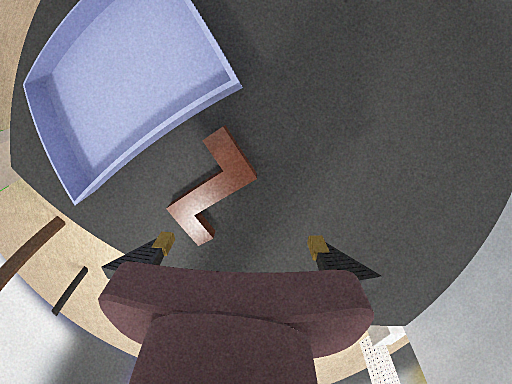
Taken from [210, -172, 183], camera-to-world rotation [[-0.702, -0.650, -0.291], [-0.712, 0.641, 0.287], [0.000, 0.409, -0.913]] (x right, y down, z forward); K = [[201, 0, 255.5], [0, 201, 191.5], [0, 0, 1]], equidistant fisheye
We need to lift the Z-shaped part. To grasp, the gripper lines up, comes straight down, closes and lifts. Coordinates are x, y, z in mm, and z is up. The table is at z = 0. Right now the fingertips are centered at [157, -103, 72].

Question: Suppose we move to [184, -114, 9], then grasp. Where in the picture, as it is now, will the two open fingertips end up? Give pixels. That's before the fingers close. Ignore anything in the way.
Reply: [181, 173] and [283, 174]

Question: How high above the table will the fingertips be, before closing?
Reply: 9 mm

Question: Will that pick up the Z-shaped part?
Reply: Yes

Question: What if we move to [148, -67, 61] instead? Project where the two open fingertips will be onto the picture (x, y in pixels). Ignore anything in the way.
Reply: [165, 256] and [275, 261]

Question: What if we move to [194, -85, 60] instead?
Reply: [133, 210] and [252, 214]

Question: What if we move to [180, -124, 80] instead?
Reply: [158, 204] and [314, 206]

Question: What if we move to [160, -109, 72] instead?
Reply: [175, 229] and [311, 232]

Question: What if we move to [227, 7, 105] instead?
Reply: [60, 266] and [133, 289]

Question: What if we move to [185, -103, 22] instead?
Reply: [170, 185] and [275, 186]

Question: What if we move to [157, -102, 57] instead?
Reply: [180, 225] and [302, 228]

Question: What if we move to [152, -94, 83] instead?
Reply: [168, 255] and [304, 260]
